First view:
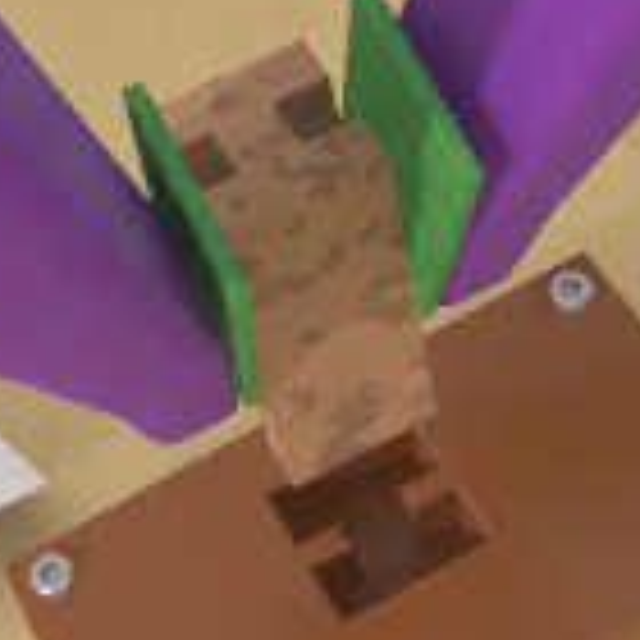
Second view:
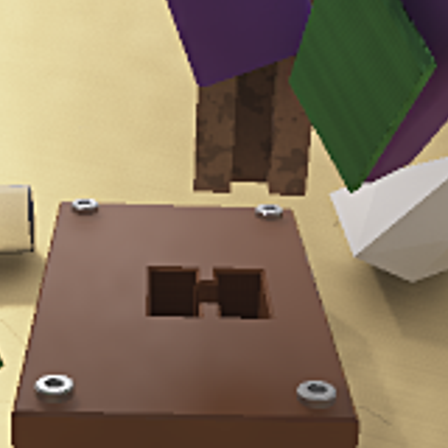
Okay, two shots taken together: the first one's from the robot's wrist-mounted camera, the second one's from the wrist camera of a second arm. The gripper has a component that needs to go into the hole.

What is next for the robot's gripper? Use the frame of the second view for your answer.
Roll the component 2 degrees anticlockwise, as seen from its tail end. Move the component 0.005 m to the left. Then guide it straight in.
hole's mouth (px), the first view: (376, 513)
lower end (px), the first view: (331, 392)
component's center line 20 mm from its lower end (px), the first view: (300, 288)
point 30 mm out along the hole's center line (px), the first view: (339, 383)
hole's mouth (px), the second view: (208, 291)
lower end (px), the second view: (247, 176)
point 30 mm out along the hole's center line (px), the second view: (217, 116)
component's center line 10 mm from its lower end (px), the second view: (251, 114)
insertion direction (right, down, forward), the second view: [-0.04, 0.88, 0.48]
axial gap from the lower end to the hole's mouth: 0.020 m
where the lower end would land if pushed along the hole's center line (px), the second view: (239, 292)
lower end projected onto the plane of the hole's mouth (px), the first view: (356, 479)
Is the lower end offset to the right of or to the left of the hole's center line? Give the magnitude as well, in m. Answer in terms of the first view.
0.001 m left
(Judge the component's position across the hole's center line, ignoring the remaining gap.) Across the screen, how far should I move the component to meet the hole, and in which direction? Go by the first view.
1 mm to the right
